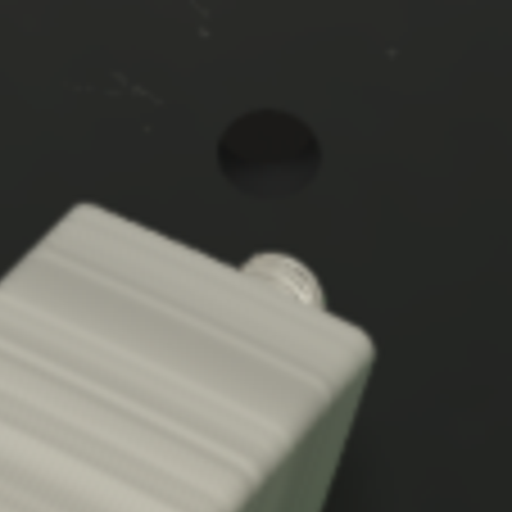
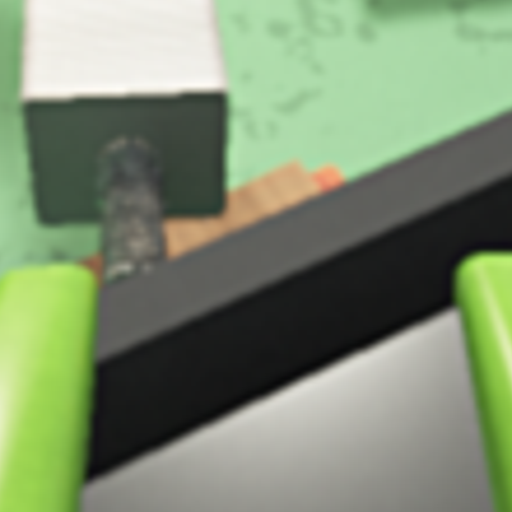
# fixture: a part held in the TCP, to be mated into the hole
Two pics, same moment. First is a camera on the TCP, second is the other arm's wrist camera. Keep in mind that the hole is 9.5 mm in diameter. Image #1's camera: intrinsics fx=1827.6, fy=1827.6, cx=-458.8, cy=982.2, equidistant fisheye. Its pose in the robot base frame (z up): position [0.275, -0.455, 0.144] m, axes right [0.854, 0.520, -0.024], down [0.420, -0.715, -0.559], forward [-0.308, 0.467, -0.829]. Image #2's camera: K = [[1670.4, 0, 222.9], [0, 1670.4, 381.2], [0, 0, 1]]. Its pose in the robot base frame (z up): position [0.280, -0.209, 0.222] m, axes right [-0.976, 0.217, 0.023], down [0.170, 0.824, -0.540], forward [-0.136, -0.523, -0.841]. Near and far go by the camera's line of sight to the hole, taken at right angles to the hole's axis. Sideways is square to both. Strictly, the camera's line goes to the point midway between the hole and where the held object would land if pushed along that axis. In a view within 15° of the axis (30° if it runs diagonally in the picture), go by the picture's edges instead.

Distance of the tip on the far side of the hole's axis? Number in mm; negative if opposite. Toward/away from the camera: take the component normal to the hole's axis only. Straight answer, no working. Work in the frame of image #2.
1.8
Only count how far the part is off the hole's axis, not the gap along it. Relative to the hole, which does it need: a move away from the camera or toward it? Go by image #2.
toward
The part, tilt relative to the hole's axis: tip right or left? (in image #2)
left
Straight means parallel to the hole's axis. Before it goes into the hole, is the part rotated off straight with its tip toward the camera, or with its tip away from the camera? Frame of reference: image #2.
It's rotated with its tip toward the camera.
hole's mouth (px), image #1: (269, 154)
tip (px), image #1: (281, 295)
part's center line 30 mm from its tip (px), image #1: (125, 466)
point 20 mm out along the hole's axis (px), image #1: (283, 270)
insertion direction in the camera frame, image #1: [0.24, -0.81, 0.54]
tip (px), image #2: (136, 287)
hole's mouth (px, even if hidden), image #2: (227, 409)
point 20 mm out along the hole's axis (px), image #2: (141, 280)
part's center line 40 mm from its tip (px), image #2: (121, 37)
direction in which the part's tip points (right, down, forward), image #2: [0.08, 0.84, -0.54]
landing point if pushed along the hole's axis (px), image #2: (225, 420)
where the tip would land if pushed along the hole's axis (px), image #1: (267, 174)
